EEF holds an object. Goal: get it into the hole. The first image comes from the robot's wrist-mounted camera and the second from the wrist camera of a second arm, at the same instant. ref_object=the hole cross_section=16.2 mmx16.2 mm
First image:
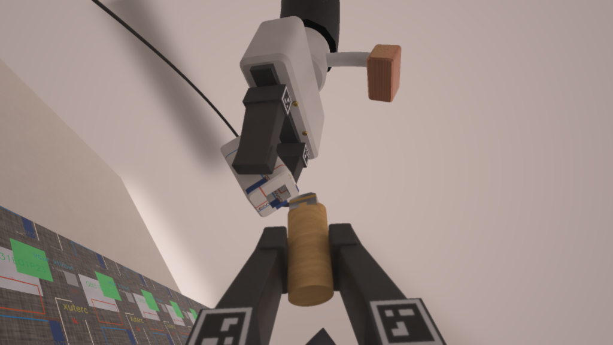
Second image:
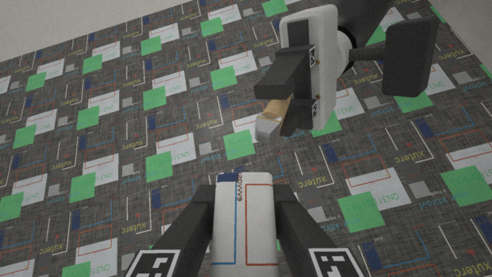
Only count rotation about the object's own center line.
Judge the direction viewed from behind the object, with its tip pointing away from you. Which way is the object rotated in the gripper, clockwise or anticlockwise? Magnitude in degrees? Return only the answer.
15° anticlockwise
